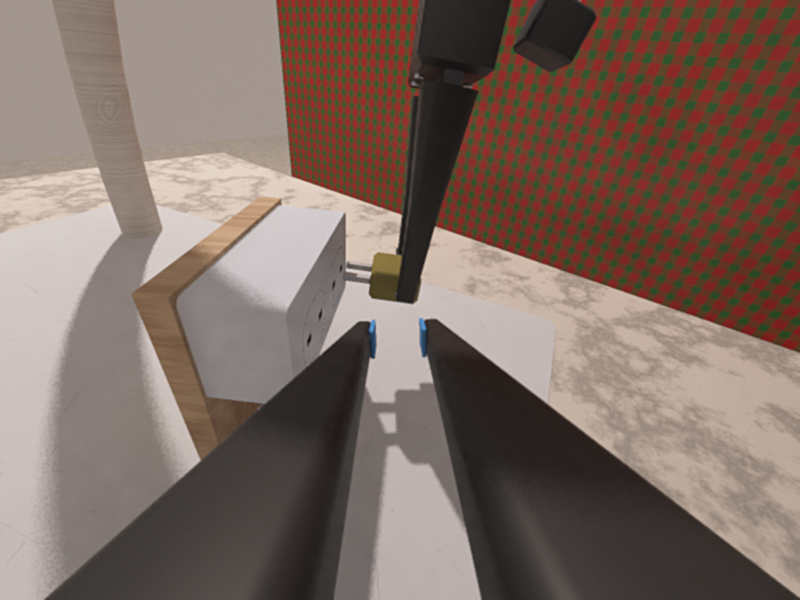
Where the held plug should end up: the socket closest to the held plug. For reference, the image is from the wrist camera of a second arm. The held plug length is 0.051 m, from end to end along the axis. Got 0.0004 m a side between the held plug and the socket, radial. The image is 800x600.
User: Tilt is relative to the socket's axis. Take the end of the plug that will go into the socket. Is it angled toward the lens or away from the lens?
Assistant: Toward the lens
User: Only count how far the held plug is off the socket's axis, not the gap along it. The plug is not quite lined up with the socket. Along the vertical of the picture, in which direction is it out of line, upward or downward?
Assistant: Upward
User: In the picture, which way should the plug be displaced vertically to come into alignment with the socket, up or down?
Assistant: Down
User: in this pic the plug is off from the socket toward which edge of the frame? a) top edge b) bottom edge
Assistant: a
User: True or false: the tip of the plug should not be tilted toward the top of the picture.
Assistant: True
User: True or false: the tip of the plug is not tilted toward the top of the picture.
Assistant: False
